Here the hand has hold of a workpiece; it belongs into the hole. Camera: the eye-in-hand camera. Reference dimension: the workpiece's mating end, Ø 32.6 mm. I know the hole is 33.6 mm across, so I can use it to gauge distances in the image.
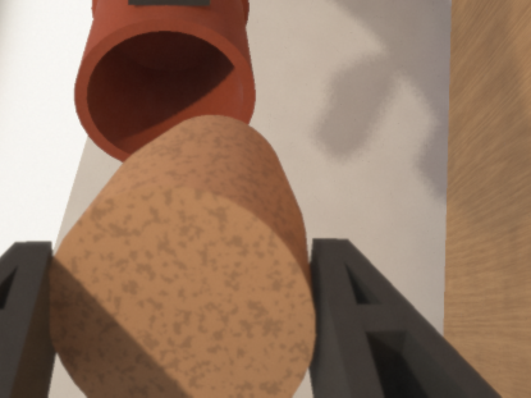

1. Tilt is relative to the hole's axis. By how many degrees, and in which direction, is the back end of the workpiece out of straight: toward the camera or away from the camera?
15.8°, toward the camera
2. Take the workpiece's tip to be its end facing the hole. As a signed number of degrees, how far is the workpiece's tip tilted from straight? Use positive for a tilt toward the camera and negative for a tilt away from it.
-15.8°
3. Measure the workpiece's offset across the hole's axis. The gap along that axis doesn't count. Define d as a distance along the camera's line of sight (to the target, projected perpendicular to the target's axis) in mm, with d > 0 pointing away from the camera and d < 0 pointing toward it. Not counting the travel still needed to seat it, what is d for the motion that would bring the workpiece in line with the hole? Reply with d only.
-0.6
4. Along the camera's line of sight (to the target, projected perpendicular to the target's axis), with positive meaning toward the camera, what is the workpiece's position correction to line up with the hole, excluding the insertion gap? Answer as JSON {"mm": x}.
{"mm": 0.6}
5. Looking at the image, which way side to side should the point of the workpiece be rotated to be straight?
Left
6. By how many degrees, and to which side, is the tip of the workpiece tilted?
10.2° to the right
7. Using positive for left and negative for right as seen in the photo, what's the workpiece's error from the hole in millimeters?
-10.0 mm
